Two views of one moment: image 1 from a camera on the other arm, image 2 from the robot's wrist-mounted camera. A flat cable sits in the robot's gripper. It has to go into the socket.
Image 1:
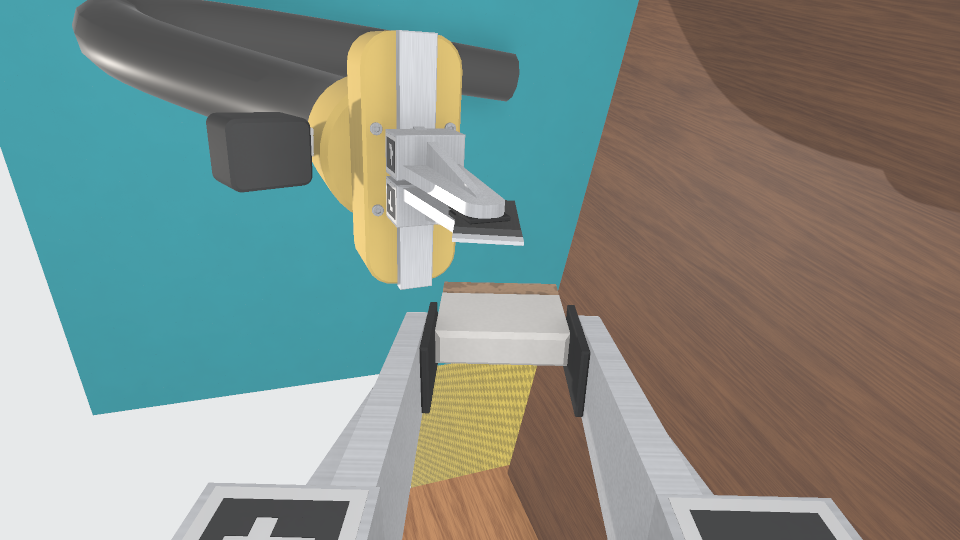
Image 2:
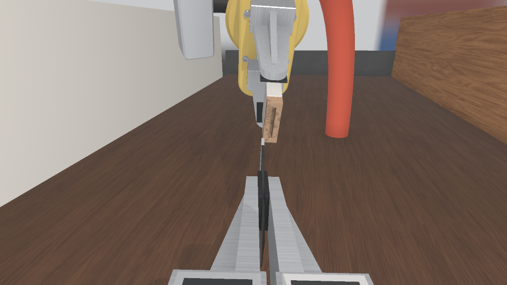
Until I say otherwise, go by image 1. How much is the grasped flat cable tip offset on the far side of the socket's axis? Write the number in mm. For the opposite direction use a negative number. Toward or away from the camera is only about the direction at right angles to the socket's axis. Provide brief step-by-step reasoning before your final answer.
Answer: Image 1: tip at [487, 241], socket at [499, 297]
Image 2: tip at [261, 154], socket at [272, 124]
Let g be the gap along the axis, d the offset away from image 1's camera, and s the offset to the right in image 1
s ≈ -2.7 mm
In image 1 it looks 15.3 mm out along the axis: 0.44 g - 0.9 d - 0.02 s = 15.3
In image 2 it looks 12.8 mm out along the axis: 0.67 g + 0.14 d + 0.73 s = 12.8
Solving: g = 23.2 mm, d = -5.6 mm
Answer: -5.6
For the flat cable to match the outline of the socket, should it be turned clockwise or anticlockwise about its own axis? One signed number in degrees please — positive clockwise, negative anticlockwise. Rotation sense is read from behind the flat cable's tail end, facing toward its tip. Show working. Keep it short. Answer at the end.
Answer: Across its tip, its midline runs from [451, 239] to [523, 243]
Matched to the socket, that would run from [451, 241] to [523, 242]
So it's rolled about 2° anticlockwise
Answer: +2
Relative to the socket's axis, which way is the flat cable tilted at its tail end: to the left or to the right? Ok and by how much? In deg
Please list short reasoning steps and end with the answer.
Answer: Tip at [487, 241]
10 mm back along its center line: [487, 230]
If it were straight, that would be at [487, 230]
The difference has a component of 0.4 px to the left
At about 3.42 px/mm, that's 0.4 / 3.42 = 0.1 mm
Its tail end leans asin(0.1 / 10) = 1° that way, so its tip points to the right
Answer: left, 1 degree
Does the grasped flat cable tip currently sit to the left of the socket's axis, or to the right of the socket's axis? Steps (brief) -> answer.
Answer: Tip at [487, 241], socket at [499, 297]
Gap along the axis ≈ 23.3 mm
Pushed straight in, it lands at [487, 275]
Its miss has a component of 11.5 px to the left
Scale that way ≈ 4.25 px/mm
Offset = 11.5 / 4.25 = 2.7 mm
Answer: left
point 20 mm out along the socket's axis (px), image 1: [498, 265]
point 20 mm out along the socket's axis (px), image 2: [273, 154]
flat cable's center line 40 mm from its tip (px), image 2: [262, 245]
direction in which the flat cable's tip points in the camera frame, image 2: [0.02, -0.71, 0.71]
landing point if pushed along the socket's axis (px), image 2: [261, 119]
